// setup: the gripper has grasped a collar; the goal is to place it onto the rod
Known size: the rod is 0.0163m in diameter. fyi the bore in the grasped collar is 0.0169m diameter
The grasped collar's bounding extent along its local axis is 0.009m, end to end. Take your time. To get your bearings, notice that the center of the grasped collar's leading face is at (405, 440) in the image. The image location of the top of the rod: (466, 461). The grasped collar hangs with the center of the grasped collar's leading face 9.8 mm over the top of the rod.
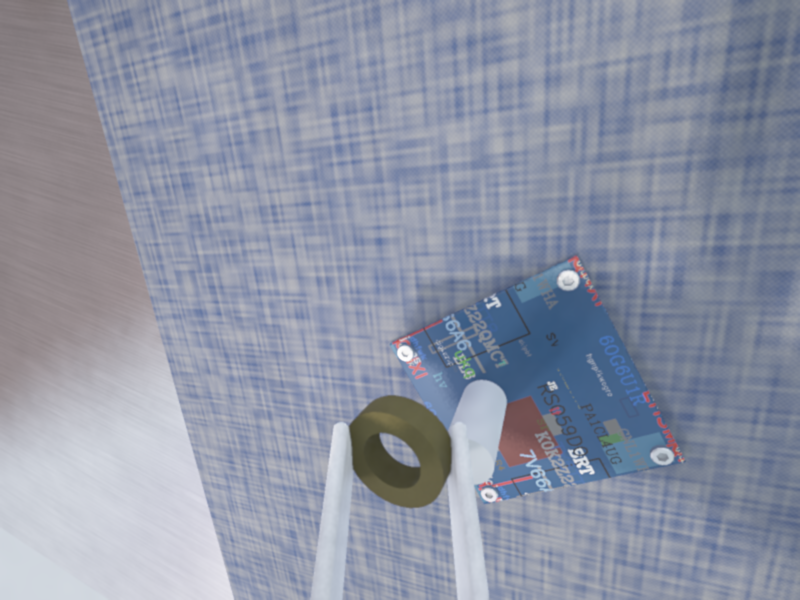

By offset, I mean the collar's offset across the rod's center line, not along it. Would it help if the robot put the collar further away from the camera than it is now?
Yes
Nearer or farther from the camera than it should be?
nearer
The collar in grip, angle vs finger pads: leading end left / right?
Right
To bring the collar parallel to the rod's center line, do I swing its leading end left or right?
Left
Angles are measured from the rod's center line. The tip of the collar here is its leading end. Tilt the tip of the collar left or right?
Left
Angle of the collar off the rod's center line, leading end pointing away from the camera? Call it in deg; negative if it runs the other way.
-3.1
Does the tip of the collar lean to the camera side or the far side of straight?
It leans to the camera side, by 3.1°.
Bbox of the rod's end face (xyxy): [439, 438, 493, 484]
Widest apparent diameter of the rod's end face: 57 px
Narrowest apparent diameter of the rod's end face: 43 px
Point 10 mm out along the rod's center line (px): (459, 485)
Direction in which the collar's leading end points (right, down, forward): [0.45, -0.31, 0.84]
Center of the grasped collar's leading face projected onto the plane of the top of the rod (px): (416, 420)
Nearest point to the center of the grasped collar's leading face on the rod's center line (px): (459, 485)
